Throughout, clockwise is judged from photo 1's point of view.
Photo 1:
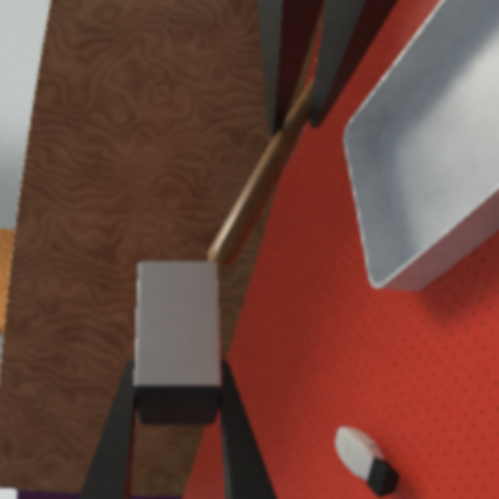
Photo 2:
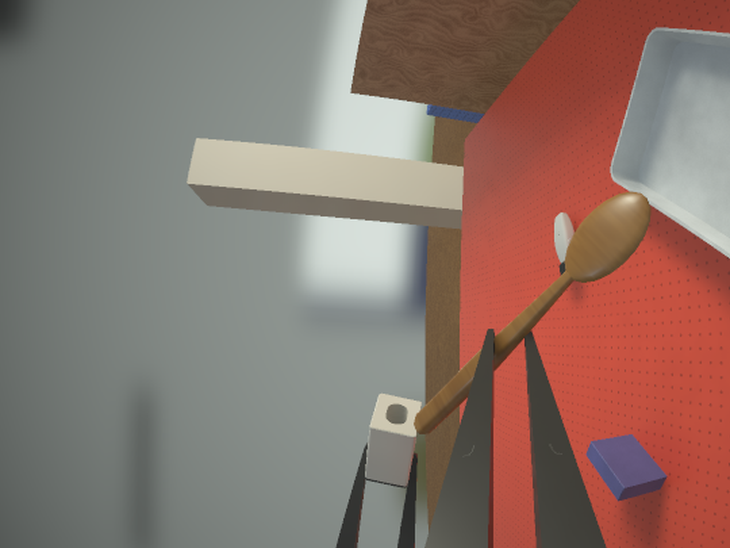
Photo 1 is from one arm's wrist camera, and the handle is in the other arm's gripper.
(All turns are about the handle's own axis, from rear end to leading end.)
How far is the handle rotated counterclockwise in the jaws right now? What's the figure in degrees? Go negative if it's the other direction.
-34
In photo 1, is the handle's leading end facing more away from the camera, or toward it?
Toward
